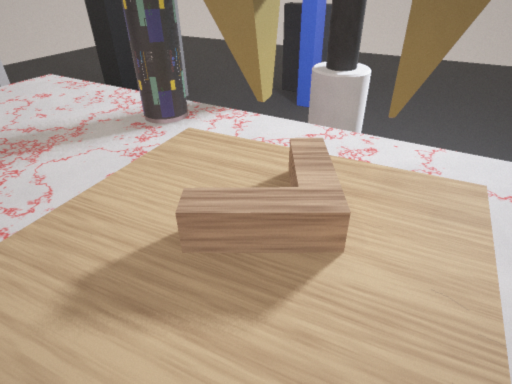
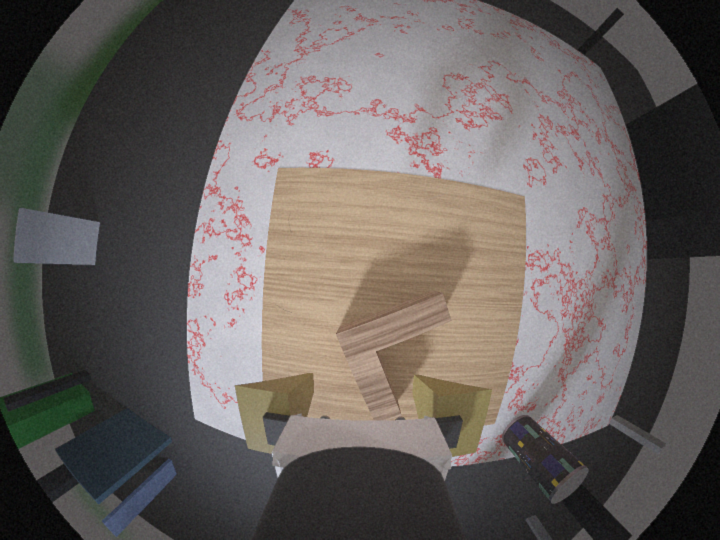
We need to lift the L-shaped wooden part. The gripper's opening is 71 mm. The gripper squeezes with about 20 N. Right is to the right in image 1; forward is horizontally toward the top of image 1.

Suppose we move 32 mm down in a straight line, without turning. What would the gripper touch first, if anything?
Nothing
